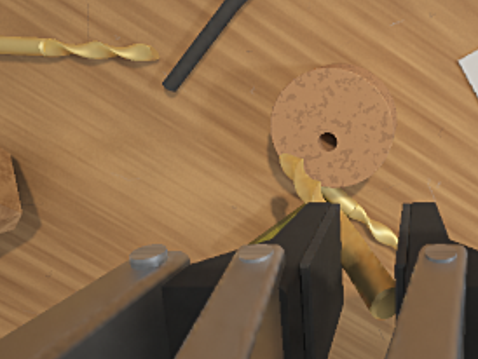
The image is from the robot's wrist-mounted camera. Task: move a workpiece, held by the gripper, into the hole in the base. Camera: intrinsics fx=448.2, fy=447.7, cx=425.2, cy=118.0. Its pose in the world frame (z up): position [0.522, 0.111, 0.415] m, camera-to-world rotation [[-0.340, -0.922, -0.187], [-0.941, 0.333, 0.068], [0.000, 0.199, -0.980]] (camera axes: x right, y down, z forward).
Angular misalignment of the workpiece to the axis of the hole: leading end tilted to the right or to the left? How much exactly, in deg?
30° left

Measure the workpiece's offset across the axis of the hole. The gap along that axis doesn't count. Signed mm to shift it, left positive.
-7.6 mm

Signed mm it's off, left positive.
7.6 mm

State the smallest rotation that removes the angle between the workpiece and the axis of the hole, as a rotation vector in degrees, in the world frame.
[-26, 17, 0]

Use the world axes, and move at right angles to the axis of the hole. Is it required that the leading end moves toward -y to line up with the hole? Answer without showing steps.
Yes

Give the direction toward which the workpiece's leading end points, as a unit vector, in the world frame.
[0.29, 0.43, -0.86]

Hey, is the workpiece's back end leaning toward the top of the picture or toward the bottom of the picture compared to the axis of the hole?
Down

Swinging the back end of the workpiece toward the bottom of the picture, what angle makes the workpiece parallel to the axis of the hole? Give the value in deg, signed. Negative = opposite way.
-7
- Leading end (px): (289, 158)
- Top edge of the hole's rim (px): (327, 132)
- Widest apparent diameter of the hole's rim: 20 px
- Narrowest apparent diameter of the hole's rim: 19 px
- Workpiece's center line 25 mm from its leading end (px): (313, 194)
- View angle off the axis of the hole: 19°
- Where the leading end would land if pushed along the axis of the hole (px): (305, 143)
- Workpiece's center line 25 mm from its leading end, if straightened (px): (259, 187)
